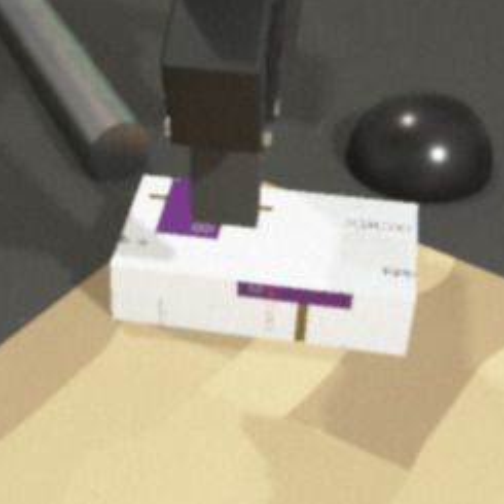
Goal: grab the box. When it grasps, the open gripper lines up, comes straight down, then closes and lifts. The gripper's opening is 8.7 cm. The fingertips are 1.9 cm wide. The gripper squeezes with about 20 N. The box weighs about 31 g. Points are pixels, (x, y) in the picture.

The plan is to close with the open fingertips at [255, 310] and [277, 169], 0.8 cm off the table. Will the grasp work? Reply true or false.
false
